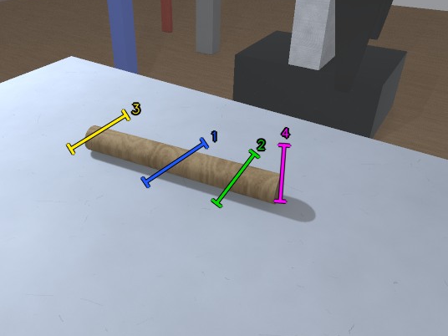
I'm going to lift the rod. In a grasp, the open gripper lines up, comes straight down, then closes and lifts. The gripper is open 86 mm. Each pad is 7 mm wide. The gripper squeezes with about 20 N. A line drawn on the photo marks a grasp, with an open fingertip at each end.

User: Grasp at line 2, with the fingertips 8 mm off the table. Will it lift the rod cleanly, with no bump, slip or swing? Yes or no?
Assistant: Yes
